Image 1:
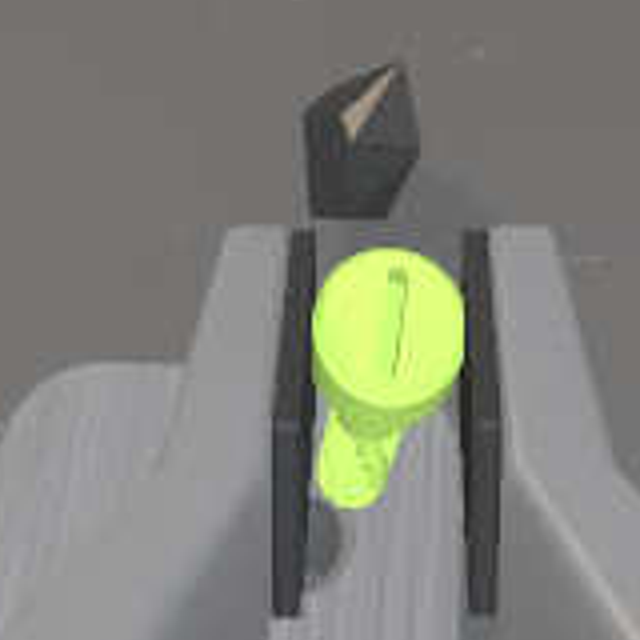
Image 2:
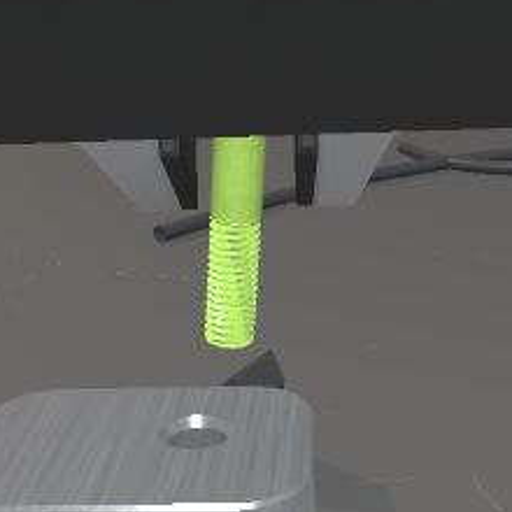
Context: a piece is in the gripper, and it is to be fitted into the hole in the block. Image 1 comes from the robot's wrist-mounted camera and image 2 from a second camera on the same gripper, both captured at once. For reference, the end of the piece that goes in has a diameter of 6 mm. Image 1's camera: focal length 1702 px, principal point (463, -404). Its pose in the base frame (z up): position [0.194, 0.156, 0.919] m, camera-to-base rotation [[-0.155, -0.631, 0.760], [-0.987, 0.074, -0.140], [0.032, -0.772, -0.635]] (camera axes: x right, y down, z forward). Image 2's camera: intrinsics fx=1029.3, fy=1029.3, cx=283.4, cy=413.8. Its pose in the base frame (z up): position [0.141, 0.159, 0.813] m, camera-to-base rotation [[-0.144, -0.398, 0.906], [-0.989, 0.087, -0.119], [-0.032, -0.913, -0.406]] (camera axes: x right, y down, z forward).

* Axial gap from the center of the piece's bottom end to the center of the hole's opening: 12 mm
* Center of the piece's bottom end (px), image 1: (352, 472)
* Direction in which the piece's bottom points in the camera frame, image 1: [-0.14, 0.71, 0.69]

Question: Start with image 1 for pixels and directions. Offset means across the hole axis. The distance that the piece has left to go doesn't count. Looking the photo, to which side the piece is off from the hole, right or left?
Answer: Right
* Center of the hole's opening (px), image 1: (300, 534)
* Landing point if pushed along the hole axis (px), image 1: (353, 533)
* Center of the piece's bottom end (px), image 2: (229, 339)
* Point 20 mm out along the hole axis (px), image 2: (185, 277)

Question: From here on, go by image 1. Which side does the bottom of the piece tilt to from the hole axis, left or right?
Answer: Left

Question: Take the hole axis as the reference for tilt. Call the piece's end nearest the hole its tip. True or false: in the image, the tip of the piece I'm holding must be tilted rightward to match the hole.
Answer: True
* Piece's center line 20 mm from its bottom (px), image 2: (238, 176)
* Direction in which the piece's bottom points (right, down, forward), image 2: [-0.07, 0.87, 0.48]
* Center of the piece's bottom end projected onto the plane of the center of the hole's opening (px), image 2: (234, 430)
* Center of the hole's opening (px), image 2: (196, 431)

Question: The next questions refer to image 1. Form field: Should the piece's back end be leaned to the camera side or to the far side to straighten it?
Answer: The back end should be leaned 5° to the far side.

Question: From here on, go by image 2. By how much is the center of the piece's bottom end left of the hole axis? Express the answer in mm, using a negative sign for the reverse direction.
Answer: -5
